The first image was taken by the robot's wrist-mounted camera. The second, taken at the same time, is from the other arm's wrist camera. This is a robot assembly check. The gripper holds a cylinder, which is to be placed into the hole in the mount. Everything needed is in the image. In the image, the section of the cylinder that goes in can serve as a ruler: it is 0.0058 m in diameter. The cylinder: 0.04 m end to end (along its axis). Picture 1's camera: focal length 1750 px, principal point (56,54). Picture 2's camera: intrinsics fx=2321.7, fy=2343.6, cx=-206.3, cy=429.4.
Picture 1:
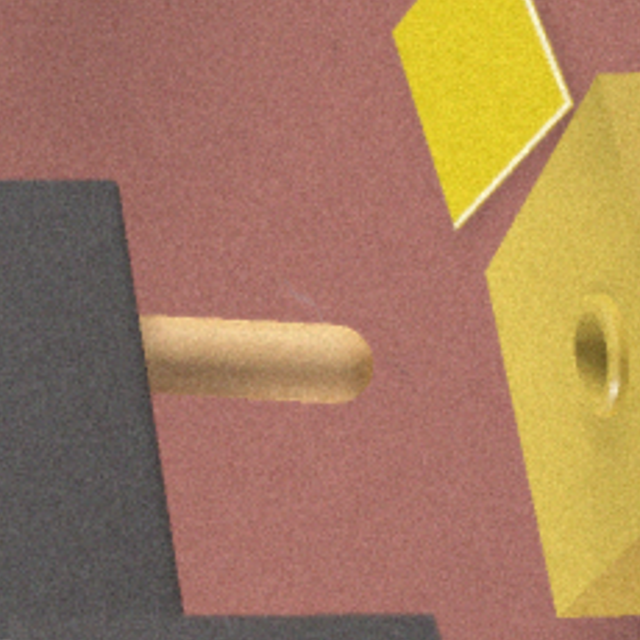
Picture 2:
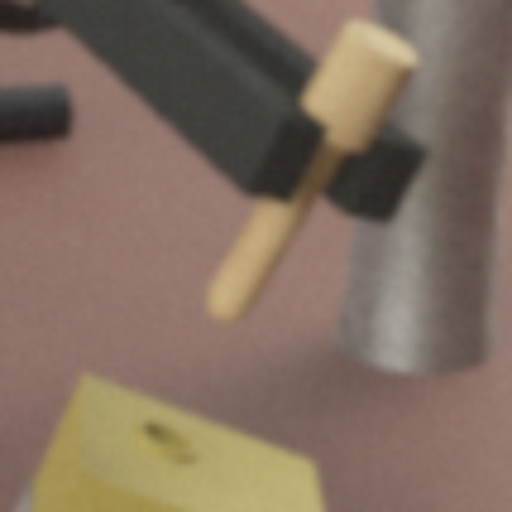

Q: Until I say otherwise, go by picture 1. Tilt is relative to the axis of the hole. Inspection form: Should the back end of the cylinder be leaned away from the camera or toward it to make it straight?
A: The back end should be leaned 6.2° toward the camera.
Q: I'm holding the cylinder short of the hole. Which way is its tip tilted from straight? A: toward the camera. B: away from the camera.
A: A
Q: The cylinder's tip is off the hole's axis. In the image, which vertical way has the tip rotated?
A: Down
